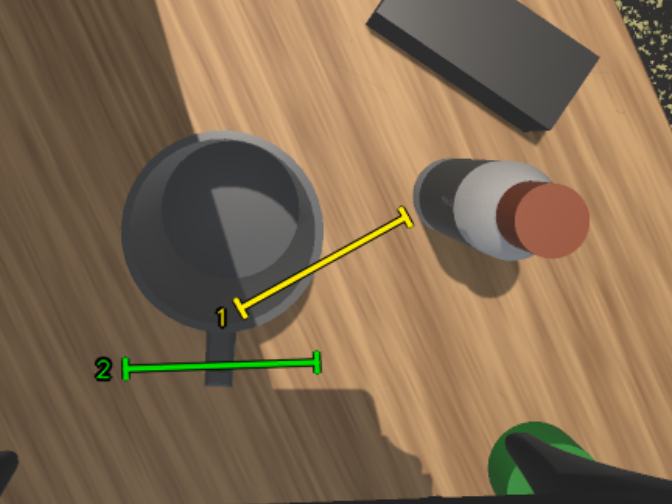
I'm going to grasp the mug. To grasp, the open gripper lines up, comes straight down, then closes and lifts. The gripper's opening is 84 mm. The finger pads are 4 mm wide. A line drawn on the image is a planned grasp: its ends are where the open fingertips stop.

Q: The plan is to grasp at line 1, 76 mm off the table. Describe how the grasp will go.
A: A finger hits the mug on the way in.
